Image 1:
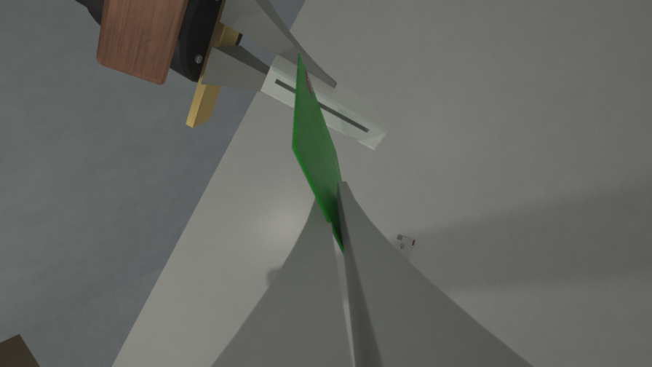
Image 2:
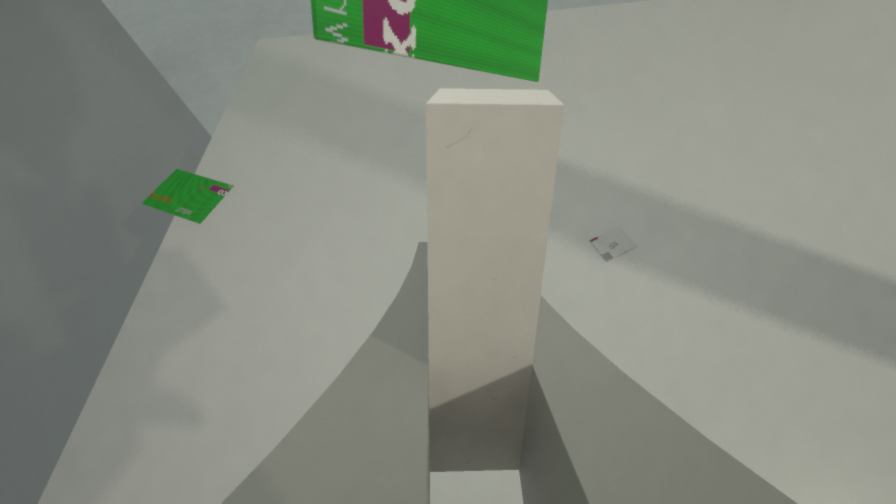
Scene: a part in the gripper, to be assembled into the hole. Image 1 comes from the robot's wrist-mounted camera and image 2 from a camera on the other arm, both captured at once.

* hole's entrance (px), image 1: (325, 107)
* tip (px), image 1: (319, 108)
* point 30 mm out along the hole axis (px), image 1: (328, 131)
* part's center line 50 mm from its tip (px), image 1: (326, 160)
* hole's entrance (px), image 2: (458, 93)
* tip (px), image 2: (462, 67)
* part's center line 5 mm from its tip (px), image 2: (464, 32)
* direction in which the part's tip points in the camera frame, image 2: [-0.04, 0.93, 0.36]
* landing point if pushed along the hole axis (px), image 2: (462, 93)
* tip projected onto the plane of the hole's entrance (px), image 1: (319, 105)

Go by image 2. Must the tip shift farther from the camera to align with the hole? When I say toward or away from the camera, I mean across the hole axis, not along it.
yes

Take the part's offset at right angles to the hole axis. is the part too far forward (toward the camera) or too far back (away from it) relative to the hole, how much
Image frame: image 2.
too far forward, 3.2 mm

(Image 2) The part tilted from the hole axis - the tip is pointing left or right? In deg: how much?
left, 1 degree

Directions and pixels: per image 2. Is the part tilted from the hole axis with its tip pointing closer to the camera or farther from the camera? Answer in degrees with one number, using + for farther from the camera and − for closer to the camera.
-2

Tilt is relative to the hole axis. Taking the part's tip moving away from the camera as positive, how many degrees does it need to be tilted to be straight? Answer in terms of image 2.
2°

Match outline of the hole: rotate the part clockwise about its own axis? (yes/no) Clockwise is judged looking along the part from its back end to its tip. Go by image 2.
no

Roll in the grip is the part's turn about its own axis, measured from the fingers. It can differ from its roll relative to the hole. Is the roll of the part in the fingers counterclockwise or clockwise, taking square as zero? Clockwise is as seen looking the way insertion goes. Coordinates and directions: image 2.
counterclockwise
